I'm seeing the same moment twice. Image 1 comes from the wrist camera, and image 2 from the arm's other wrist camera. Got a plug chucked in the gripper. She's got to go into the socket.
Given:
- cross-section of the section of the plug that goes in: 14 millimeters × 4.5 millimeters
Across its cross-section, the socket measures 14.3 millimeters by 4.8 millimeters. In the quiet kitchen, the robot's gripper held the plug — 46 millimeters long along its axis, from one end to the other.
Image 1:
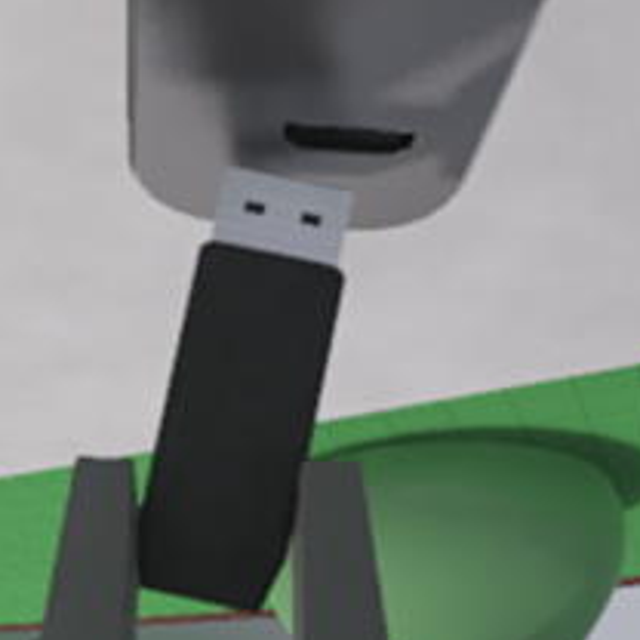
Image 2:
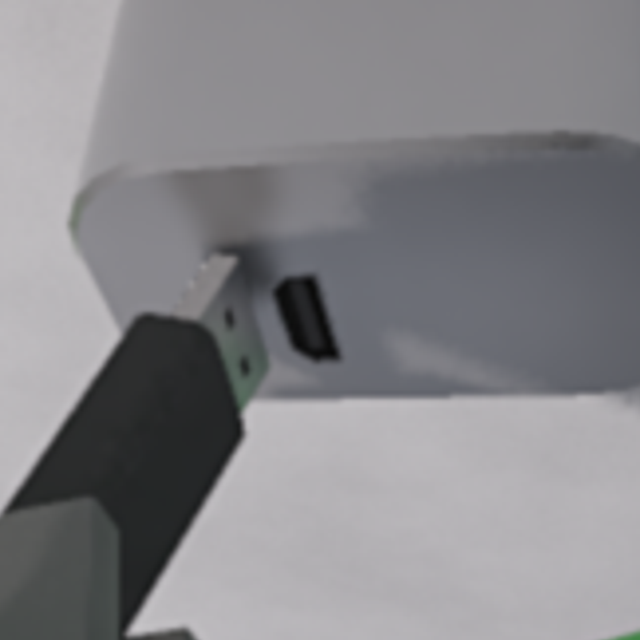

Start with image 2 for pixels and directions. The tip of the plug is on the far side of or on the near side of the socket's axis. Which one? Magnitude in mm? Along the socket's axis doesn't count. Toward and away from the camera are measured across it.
3.8 mm to the near side

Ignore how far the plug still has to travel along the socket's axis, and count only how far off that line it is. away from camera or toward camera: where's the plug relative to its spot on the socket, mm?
toward camera, 3.8 mm

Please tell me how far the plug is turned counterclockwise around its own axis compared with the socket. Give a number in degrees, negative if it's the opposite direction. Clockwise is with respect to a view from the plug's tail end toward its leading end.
3.1

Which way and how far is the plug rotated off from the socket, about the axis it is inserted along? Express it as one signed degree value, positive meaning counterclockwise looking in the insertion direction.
+3.1°

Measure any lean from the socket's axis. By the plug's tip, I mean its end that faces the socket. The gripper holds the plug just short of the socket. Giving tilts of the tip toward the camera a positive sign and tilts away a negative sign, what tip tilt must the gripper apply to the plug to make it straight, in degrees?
+4.7°

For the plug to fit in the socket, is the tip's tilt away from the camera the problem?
Yes

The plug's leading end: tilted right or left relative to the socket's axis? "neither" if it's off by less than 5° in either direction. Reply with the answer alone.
right

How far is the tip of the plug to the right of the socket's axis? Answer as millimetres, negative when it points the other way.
-6.8

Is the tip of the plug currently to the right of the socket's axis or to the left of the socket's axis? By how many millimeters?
6.8 mm left
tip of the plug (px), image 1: (290, 182)
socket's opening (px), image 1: (348, 140)
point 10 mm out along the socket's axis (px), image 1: (349, 219)
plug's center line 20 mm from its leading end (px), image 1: (252, 358)
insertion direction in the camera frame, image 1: [0.02, -0.93, 0.37]
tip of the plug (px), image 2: (235, 309)
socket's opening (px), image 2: (305, 320)
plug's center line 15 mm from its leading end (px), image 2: (163, 422)
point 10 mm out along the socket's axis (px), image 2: (295, 406)
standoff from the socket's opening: 2.5 mm
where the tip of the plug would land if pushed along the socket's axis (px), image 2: (238, 287)
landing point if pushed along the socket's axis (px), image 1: (290, 163)

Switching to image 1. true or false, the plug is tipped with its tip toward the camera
true

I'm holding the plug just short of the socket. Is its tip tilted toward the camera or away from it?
Toward the camera.
